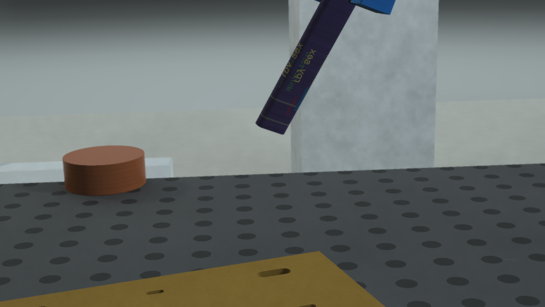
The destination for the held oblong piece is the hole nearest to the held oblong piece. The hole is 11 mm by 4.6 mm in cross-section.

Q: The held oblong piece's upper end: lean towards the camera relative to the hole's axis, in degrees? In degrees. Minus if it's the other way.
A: 9

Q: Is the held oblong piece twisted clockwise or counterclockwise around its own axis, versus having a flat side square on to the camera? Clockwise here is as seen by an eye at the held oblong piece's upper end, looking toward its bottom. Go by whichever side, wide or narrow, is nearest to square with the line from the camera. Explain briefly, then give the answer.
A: Across its bottom, its midline runs from (255, 123) to (283, 132)
Square to the camera, that would run from (255, 120) to (284, 136)
So it's rolled about 29° counterclockwise
Answer: counterclockwise
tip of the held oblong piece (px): (269, 128)
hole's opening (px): (273, 272)
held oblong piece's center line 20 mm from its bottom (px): (300, 71)
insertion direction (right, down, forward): [0.02, 0.97, 0.25]
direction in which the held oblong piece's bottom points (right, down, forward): [-0.46, 0.82, 0.35]
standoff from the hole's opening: 46.6 mm
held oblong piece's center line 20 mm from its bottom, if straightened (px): (268, 62)
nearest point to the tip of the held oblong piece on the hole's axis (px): (270, 128)
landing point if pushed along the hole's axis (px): (273, 272)
